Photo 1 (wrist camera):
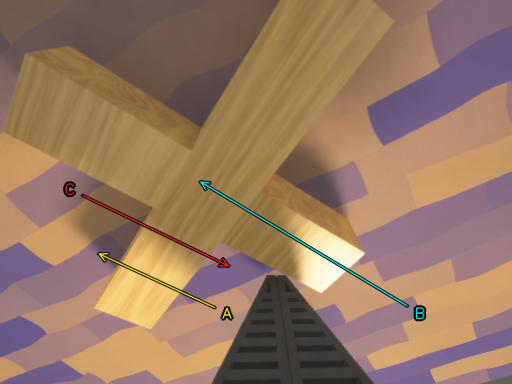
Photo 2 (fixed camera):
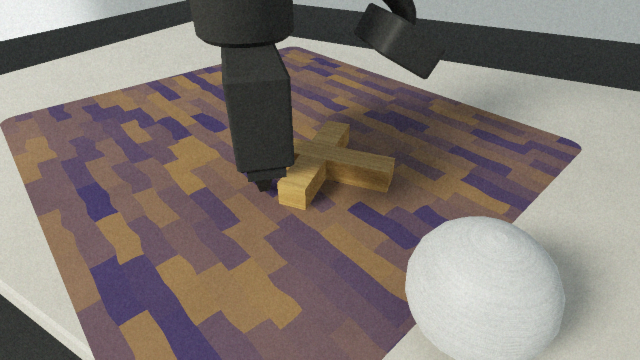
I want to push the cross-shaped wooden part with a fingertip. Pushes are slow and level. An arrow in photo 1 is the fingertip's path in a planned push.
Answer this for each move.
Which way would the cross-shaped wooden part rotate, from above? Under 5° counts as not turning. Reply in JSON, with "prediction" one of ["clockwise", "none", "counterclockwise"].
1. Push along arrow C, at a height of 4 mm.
{"prediction": "counterclockwise"}
